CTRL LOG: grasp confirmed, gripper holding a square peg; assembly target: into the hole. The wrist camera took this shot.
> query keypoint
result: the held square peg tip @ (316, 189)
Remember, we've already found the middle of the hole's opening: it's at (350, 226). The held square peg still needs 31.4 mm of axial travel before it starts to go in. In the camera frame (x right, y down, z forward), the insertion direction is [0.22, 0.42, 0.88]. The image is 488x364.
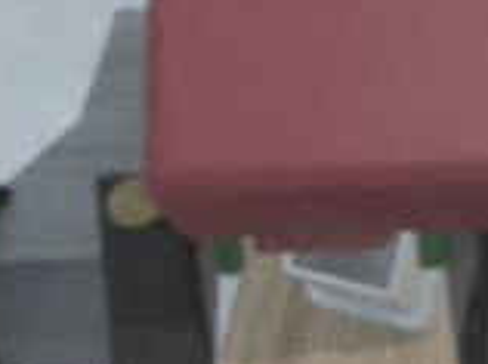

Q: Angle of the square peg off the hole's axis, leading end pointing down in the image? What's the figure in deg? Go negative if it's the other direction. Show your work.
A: Leading end at (316, 189)
50 mm back along its center line: (330, 125)
If it were straight, that would be at (211, 89)
The difference has a component of 38.8 px down in the image
At about 9.71 px/mm, that's 38.8 / 9.71 = 4.0 mm
Its rear end leans asin(4.0 / 50) = 5° that way, so its leading end points up in the image
Final answer: -5
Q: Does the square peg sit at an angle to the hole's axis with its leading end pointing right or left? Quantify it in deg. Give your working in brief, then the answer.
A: Leading end at (316, 189)
50 mm back along its center line: (330, 125)
If it were straight, that would be at (211, 89)
The difference has a component of 115.9 px right
At about 9.68 px/mm, that's 115.9 / 9.68 = 12.0 mm
Its rear end leans asin(12.0 / 50) = 14° that way, so its leading end points left
Final answer: 14° left
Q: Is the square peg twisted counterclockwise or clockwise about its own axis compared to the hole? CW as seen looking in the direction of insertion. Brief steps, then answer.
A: Across its leading end, its midline runs from (260, 191) to (372, 187)
Matched to the hole, that would run from (262, 175) to (370, 204)
So it's rolled about 17° counterclockwise
Final answer: Counterclockwise
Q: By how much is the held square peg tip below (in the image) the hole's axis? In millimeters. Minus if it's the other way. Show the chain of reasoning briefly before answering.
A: Leading end at (316, 189), hole at (350, 226)
Gap along the axis ≈ 31.4 mm
Pushed straight in, it lands at (355, 227)
Its miss has a component of 1.2 px down in the image
Scale that way ≈ 6.01 px/mm
Offset = 1.2 / 6.01 = 0.2 mm
Final answer: 0.2
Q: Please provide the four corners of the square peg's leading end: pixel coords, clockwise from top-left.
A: (259, 135), (369, 131), (375, 246), (260, 250)
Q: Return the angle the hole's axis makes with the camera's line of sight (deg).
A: 14
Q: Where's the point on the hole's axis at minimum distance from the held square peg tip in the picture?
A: (310, 188)
